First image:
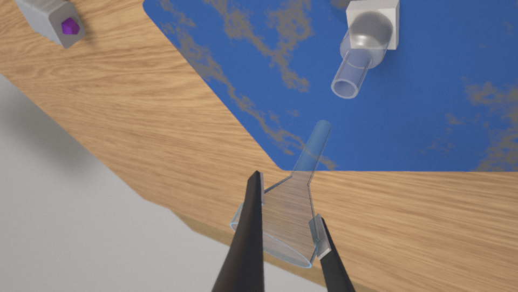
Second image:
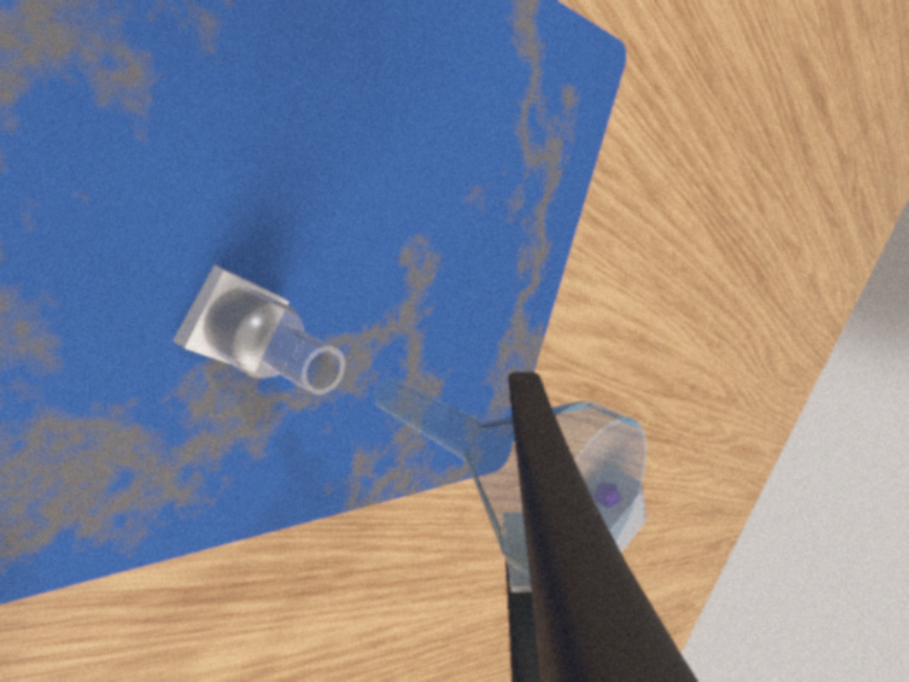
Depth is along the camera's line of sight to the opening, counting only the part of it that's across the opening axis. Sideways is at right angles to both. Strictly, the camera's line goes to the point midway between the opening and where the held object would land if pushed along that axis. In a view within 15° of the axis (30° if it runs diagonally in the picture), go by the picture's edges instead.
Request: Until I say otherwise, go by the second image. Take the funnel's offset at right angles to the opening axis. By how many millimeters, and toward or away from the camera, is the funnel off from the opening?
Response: 2.3 mm away from the camera.
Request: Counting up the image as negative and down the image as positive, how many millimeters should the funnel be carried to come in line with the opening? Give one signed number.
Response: +2.7 mm
